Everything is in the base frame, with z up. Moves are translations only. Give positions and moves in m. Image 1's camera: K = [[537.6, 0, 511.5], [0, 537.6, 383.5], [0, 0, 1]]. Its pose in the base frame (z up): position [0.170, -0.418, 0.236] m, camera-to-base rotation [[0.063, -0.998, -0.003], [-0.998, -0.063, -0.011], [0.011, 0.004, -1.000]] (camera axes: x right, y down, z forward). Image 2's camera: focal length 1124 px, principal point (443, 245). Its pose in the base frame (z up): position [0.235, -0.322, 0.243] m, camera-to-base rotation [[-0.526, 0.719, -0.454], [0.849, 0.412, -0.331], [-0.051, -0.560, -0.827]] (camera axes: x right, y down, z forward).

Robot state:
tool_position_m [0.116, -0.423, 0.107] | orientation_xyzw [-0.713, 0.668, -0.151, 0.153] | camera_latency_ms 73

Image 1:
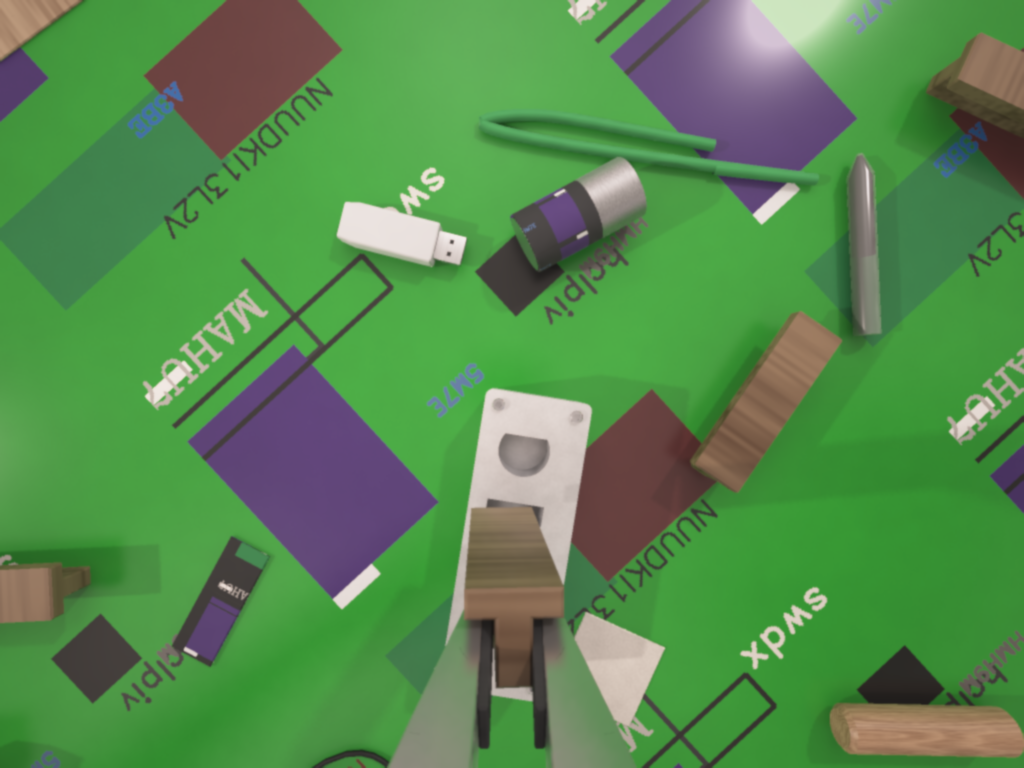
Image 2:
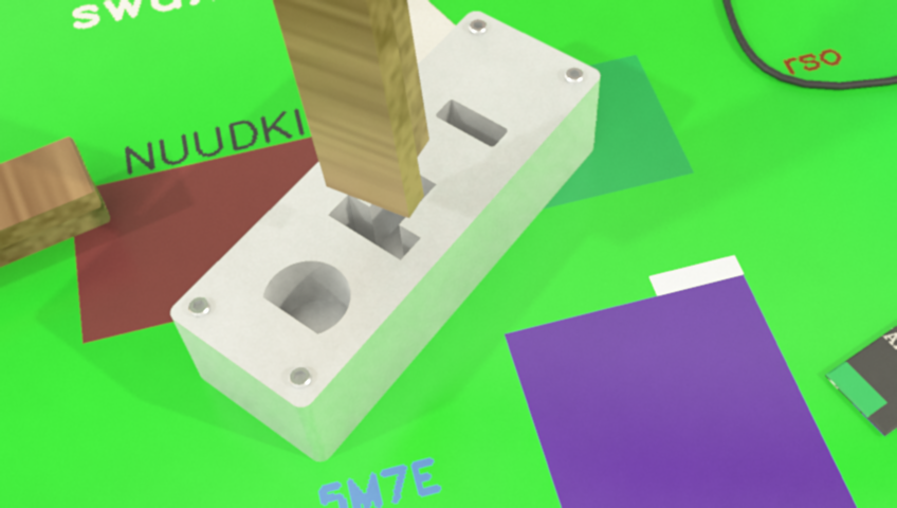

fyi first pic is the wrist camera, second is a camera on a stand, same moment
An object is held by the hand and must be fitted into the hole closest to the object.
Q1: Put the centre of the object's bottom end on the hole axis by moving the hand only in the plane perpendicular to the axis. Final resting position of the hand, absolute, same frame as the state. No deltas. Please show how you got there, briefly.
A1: Now at [0.116, -0.423, 0.107]
Move by [-0.003, -0.004, 0.000]
x: 0.116 - 0.003 = 0.113
y: -0.423 - 0.004 = -0.427
z: 0.107 + 0.000 = 0.107
Answer: [0.113, -0.427, 0.107]
